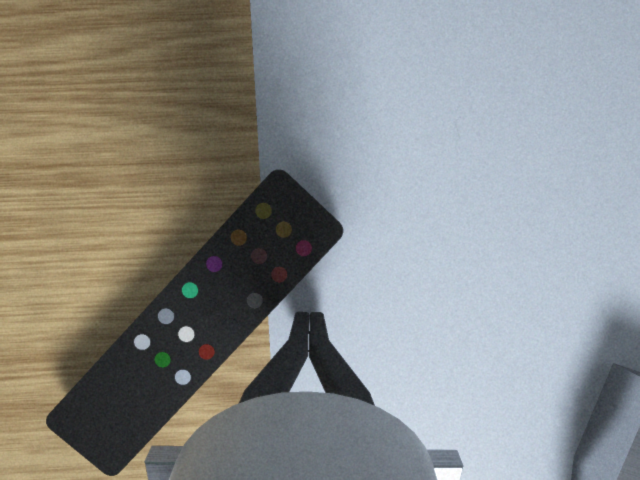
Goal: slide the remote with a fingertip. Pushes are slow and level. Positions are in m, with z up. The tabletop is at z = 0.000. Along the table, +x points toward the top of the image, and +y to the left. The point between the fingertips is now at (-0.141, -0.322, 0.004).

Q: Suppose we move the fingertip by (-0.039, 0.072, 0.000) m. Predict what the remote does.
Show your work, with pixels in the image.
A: The push goes from (309, 322) to (161, 401).
In the image, it goes mostly left.
The center of mass is at (198, 321).
The push's line passes below the center of mass.
Pushing left, below the center of mass, turns it clockwise.
Answer: It slides, and turns clockwise by about 10° (seen from above).
